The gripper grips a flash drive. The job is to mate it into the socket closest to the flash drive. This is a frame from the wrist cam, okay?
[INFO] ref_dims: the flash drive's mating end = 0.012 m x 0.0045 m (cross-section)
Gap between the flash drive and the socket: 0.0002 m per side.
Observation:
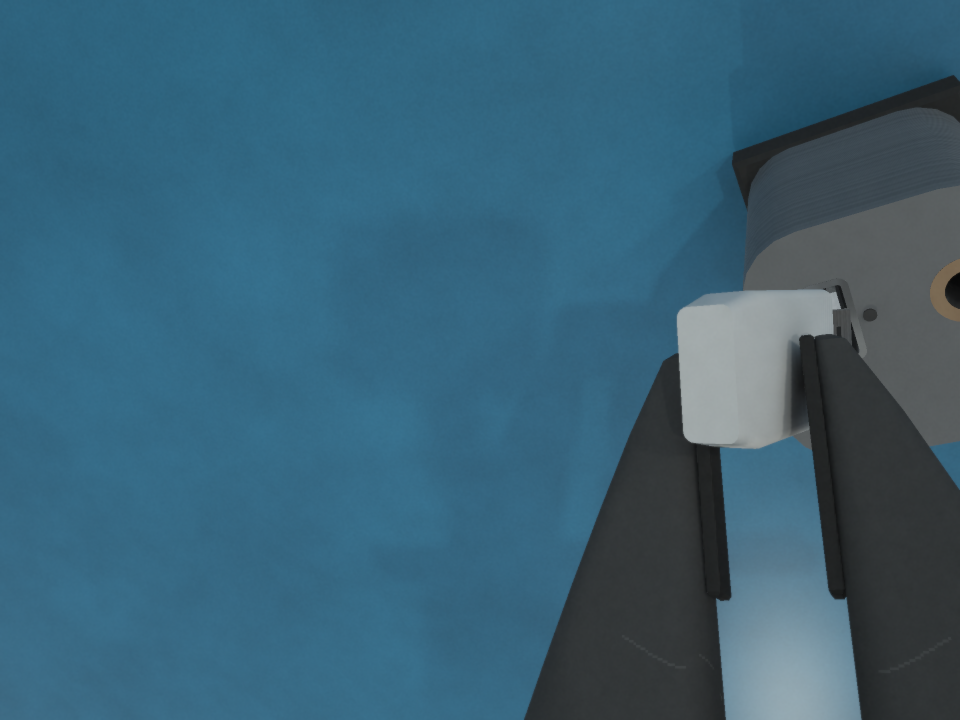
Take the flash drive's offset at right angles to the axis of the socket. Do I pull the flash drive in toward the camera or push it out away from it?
Push it out away from the camera, 1 mm.
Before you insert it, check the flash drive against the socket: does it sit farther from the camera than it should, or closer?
Closer
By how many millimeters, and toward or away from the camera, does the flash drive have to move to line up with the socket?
1 mm away from the camera.
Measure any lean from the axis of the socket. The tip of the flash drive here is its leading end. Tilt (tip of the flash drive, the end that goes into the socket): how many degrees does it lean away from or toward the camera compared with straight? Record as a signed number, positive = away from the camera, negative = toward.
28°
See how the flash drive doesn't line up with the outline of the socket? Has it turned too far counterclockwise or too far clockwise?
clockwise
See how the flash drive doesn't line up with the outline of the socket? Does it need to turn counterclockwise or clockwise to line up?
counterclockwise
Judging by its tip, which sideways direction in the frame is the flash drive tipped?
Right
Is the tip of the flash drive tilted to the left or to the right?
The tip is tilted to the right.
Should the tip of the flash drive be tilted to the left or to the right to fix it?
The tip should be tilted to the left.
